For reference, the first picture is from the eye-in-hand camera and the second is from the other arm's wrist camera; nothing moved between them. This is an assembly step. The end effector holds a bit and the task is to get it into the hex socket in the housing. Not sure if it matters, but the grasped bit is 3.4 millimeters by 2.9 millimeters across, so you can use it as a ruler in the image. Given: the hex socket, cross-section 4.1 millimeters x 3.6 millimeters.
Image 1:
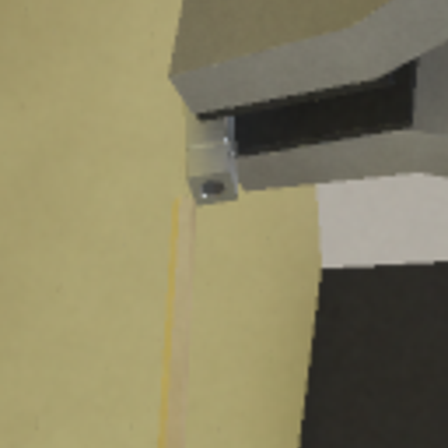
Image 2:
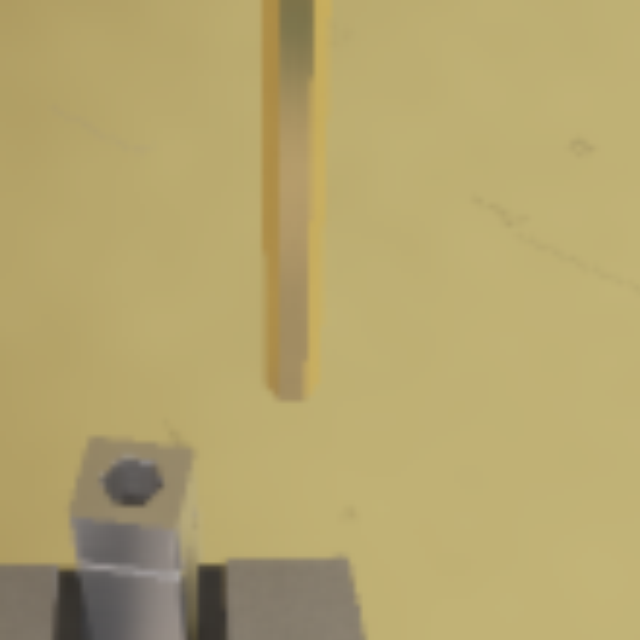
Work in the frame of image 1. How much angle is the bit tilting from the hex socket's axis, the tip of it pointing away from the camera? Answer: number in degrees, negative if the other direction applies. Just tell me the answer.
0
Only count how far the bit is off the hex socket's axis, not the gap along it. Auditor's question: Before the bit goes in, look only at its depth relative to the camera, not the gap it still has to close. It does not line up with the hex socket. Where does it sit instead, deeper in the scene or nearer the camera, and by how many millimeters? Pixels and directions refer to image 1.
Nearer the camera, 9.6 mm
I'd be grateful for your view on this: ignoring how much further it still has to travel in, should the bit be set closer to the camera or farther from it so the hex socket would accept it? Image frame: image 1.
farther
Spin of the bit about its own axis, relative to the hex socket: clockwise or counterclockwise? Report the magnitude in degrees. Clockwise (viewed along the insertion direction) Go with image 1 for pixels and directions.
Hard to tell from this view: probably between 1° clockwise and 30° counterclockwise. A closer look or another angle would help.
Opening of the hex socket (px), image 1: [212, 189]
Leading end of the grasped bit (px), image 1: [184, 201]
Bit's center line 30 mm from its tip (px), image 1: [174, 397]
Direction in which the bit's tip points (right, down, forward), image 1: [0.05, -0.90, 0.44]
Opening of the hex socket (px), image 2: [132, 481]
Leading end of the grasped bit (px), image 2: [291, 384]
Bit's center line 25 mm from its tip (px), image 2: [295, 48]
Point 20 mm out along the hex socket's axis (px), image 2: [105, 270]
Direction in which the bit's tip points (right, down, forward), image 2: [0.04, 0.68, 0.74]
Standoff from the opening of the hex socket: 9.2 mm
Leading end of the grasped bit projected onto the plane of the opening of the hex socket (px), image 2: [292, 476]
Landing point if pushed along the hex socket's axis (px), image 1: [183, 148]
